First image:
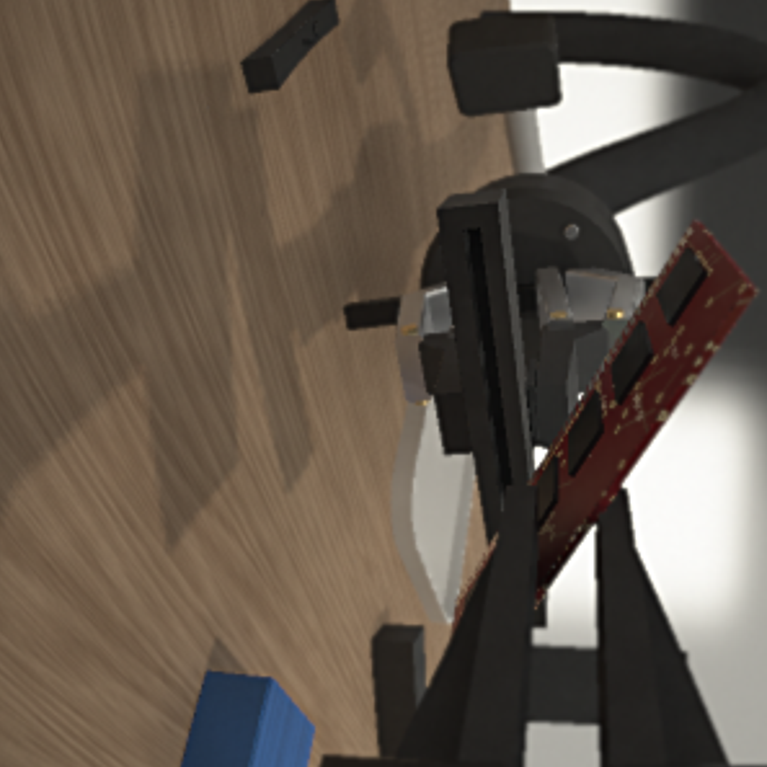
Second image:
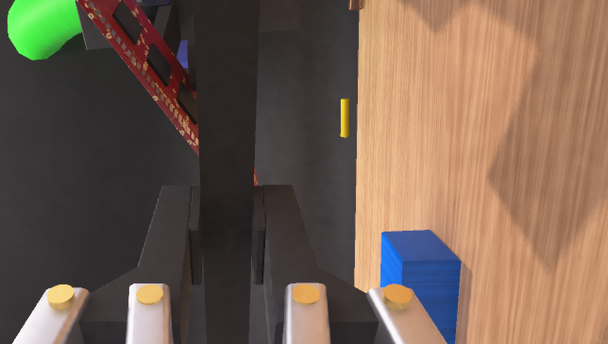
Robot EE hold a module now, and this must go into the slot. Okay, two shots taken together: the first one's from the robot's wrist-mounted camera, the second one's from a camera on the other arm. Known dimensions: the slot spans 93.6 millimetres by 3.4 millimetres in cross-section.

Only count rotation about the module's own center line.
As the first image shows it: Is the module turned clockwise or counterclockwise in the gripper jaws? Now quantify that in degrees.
28.4° clockwise
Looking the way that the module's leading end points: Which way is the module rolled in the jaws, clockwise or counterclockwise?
Clockwise
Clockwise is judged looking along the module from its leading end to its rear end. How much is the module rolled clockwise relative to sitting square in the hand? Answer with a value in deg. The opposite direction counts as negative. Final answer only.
-28.4
